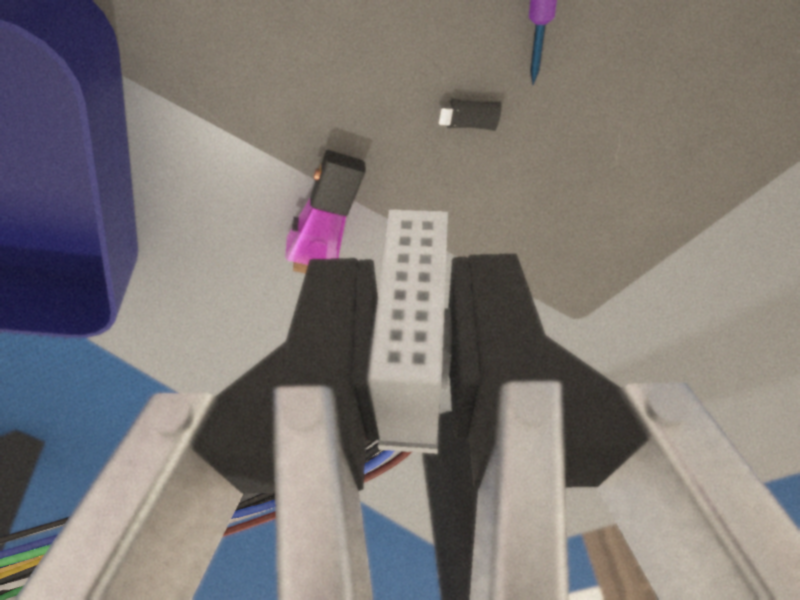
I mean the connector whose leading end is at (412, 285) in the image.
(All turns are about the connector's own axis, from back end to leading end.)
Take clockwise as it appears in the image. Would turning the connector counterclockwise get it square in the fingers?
yes
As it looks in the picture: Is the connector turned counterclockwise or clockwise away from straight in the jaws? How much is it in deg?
clockwise, 5.0°
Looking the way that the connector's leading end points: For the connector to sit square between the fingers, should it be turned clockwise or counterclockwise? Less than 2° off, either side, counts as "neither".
clockwise
